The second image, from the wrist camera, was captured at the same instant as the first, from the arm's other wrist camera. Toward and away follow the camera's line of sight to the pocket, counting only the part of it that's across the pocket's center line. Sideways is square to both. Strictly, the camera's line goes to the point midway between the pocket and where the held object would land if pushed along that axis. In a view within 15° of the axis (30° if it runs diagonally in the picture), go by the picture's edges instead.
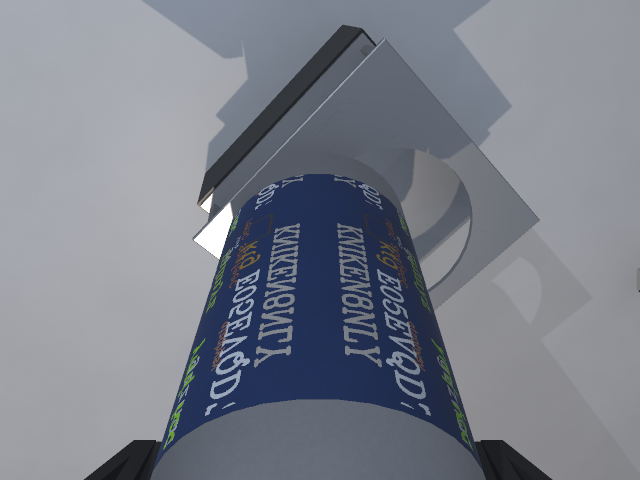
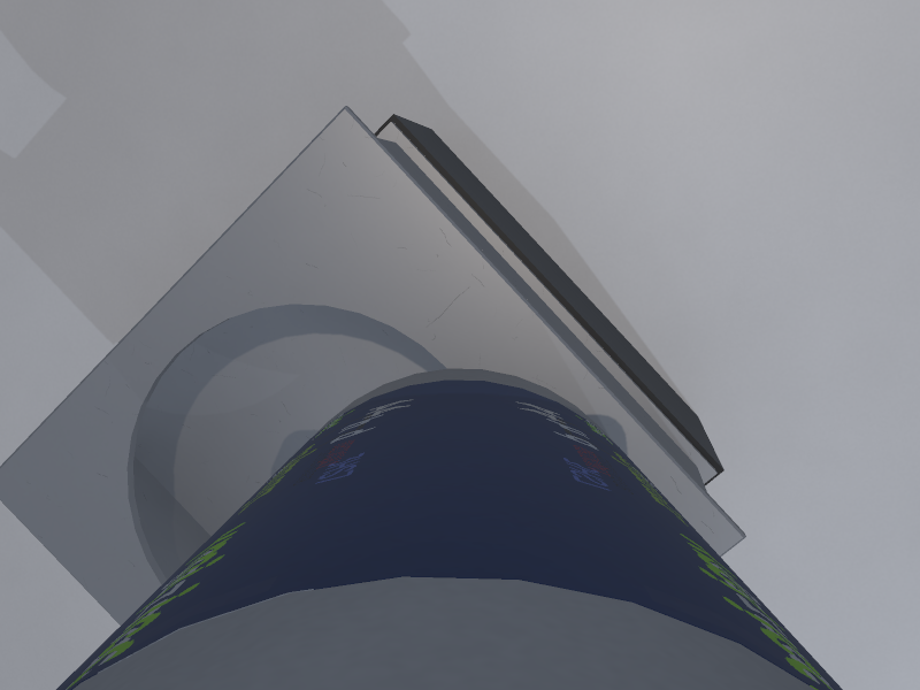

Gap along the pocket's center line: 6.0 mm
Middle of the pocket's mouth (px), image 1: [388, 233]

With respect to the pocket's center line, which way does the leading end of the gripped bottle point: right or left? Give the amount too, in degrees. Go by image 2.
Left, 4°

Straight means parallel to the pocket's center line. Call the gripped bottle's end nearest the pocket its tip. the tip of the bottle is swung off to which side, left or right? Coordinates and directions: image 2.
left
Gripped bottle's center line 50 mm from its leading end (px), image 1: [318, 326]

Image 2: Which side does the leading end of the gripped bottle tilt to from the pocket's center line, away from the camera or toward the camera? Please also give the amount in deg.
Away, 9°

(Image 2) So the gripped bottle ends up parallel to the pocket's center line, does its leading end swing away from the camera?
No
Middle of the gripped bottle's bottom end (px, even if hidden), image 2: [461, 553]
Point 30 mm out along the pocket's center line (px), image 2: [241, 571]
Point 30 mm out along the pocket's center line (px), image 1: [412, 272]

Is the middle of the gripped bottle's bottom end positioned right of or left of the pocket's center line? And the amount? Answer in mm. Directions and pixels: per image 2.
Right, 25.8 mm

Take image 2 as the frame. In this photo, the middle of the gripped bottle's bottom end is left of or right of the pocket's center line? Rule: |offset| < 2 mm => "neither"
Right
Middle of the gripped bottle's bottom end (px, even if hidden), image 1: [319, 230]
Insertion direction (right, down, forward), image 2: [0.14, -0.17, 0.98]
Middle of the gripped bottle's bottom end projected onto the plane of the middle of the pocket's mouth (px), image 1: [316, 223]
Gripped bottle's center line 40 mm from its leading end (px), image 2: [458, 661]
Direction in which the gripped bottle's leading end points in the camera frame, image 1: [0.00, -0.52, 0.85]
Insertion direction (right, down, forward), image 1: [-0.13, -0.42, 0.90]
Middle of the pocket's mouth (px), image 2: [309, 496]
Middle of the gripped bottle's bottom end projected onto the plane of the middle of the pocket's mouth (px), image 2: [466, 539]

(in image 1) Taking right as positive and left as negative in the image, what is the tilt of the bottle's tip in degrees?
9°
